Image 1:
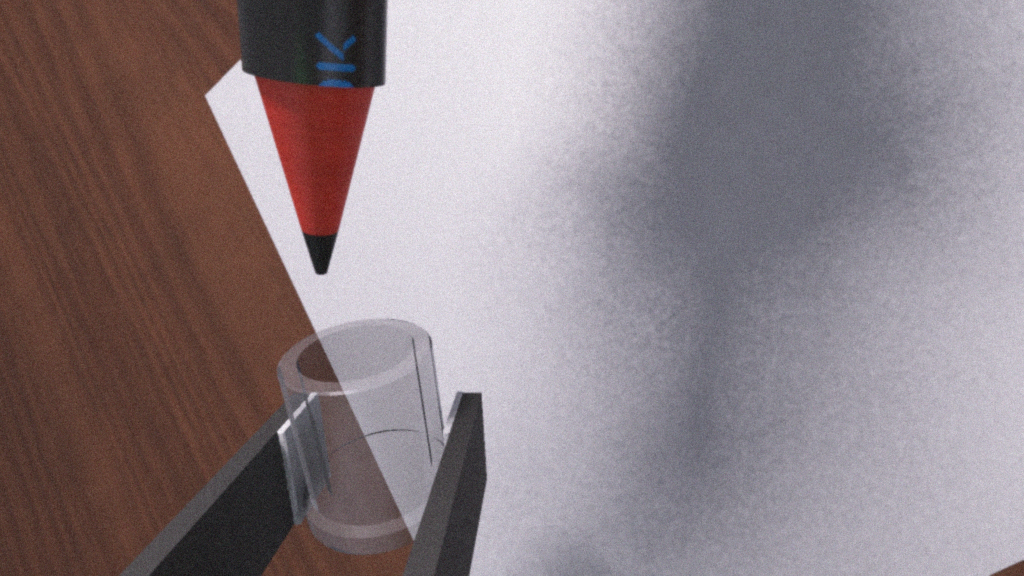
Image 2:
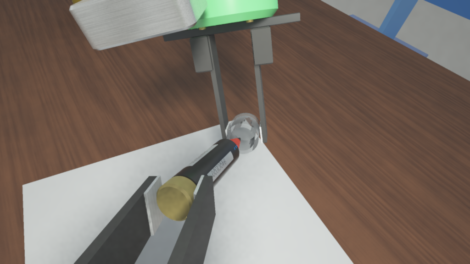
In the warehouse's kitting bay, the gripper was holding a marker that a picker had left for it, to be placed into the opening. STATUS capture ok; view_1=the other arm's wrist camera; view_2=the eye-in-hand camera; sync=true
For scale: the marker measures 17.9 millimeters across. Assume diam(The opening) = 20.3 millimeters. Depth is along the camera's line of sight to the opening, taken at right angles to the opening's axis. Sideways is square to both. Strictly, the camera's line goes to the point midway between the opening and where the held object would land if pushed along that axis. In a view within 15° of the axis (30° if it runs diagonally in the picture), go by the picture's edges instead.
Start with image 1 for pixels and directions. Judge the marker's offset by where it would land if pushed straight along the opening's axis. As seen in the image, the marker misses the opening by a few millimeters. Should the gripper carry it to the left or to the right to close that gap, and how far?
To the right, 2.9 mm

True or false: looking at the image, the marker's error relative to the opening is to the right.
False

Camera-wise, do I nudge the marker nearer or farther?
farther

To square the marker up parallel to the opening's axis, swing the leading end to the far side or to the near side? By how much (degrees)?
6.5 degrees to the near side

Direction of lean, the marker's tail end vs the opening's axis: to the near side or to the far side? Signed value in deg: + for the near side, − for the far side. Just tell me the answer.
+6.5
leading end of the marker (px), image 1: (321, 272)
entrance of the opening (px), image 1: (356, 350)
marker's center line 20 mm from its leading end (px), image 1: (318, 142)
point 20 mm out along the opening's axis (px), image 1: (335, 243)
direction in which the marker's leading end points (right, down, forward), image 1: [-0.13, 0.89, 0.43]
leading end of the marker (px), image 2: (239, 138)
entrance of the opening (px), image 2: (242, 139)
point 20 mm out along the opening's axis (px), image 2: (239, 147)
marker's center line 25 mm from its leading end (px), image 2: (228, 149)
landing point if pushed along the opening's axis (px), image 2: (242, 132)
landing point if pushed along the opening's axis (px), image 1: (341, 369)
